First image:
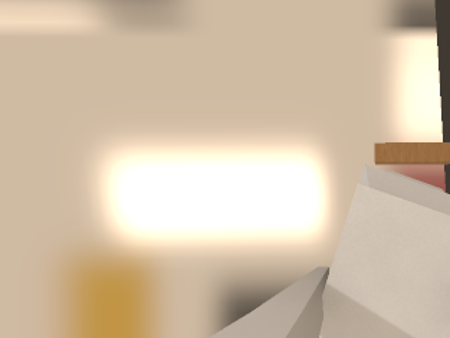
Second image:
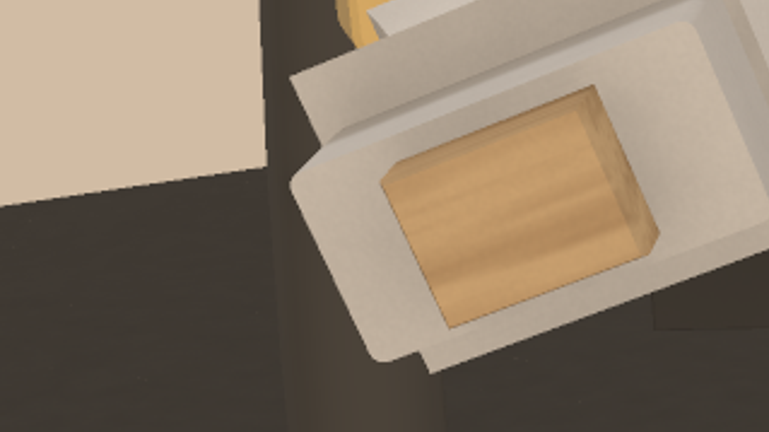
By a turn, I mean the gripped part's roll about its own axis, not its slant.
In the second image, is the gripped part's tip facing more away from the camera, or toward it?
Toward
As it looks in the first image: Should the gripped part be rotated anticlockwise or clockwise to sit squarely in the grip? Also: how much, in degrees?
Anticlockwise, 19°
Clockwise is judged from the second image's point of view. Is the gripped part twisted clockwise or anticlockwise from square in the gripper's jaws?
Anticlockwise
